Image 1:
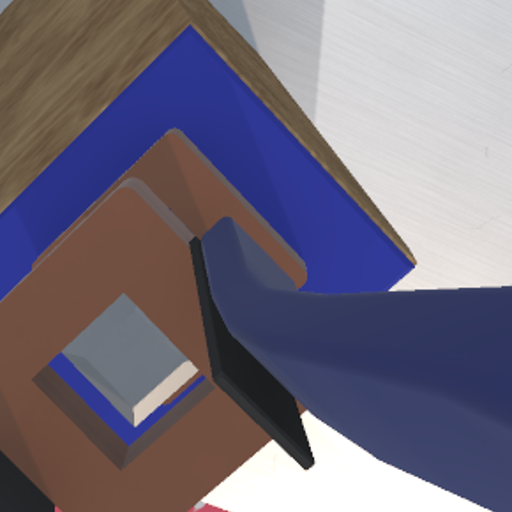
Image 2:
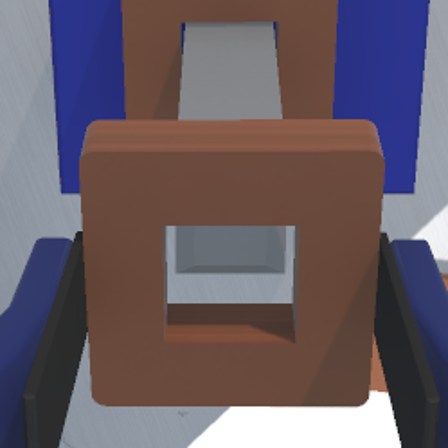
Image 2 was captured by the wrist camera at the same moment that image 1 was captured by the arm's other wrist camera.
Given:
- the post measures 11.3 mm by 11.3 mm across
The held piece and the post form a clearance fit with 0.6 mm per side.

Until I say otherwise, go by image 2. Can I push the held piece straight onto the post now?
Yes. It's lined up and straight, so guide it straight on.
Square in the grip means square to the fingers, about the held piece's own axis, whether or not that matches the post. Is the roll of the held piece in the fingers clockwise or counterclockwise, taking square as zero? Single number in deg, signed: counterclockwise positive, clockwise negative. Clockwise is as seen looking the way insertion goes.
0
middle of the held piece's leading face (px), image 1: x=130, y=363
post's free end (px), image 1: x=134, y=359
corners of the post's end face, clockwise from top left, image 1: x=84, y=357, x=135, y=310, x=184, y=361, x=133, y=407
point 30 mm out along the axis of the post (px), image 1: x=98, y=453
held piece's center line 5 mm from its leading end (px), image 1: x=125, y=376
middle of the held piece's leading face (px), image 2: x=230, y=248
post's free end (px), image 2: x=230, y=233
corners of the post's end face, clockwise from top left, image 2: x=194, y=200, x=267, y=200, x=266, y=265, x=194, y=265
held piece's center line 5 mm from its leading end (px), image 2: x=230, y=272
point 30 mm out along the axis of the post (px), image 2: x=232, y=404
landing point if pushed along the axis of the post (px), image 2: x=230, y=236
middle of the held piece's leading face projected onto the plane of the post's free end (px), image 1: x=132, y=357
